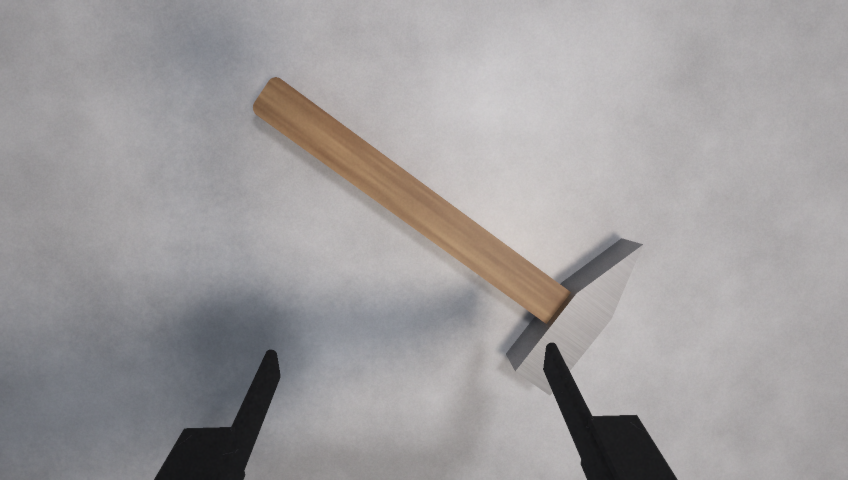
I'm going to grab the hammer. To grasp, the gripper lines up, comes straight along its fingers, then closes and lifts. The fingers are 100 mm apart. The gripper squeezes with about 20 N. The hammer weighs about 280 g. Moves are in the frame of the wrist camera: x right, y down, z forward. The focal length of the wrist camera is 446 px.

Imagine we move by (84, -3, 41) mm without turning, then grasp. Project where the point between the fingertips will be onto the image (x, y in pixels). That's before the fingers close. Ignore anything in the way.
(594, 330)

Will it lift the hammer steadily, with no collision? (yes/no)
no
